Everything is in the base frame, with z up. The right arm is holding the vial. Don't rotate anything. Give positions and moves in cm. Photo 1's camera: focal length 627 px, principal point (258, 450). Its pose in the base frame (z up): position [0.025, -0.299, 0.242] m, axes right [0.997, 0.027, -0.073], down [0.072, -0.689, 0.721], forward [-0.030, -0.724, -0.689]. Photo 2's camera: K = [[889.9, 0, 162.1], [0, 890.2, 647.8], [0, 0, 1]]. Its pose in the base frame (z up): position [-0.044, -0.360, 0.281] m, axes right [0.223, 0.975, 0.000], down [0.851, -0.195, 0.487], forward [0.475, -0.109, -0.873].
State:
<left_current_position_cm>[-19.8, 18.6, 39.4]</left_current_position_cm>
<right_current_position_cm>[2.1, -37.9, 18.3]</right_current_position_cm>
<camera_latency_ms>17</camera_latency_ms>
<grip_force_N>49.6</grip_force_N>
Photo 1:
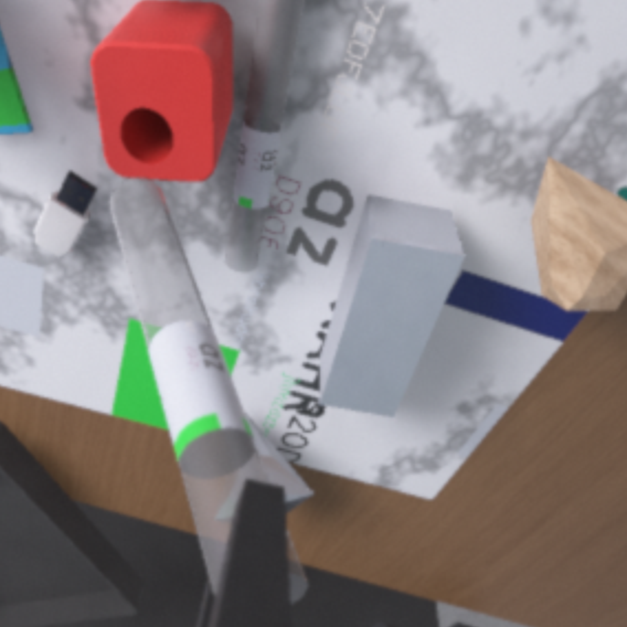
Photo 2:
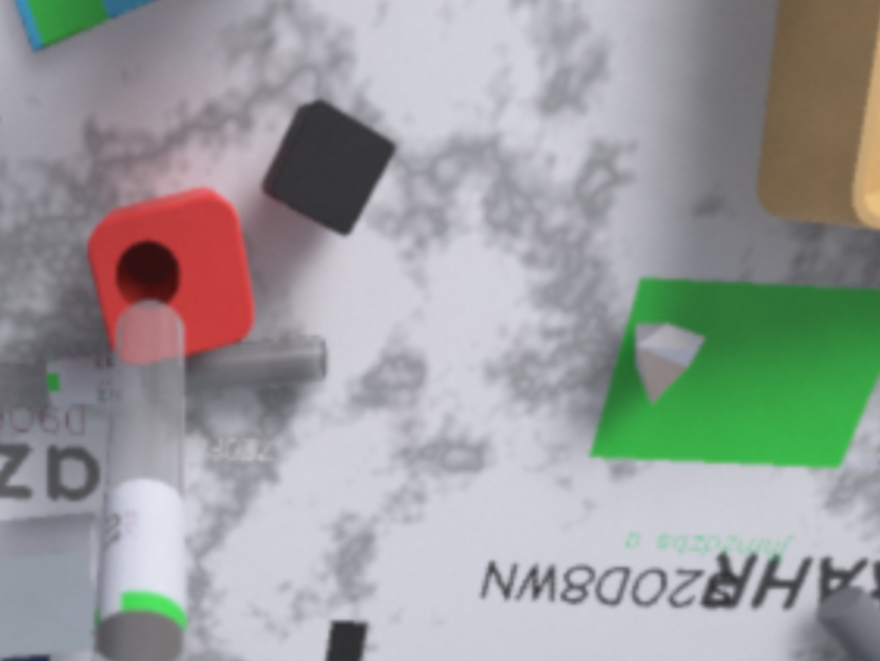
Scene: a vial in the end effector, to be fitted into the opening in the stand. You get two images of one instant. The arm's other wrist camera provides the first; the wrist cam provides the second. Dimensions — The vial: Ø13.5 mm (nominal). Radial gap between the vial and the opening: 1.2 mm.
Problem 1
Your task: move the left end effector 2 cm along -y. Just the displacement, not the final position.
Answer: [0.0, -2.0, 0.0]
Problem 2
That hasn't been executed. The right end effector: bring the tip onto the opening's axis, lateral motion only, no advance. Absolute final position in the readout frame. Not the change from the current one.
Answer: [1.5, -37.9, 18.3]
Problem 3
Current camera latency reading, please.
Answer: 17 ms
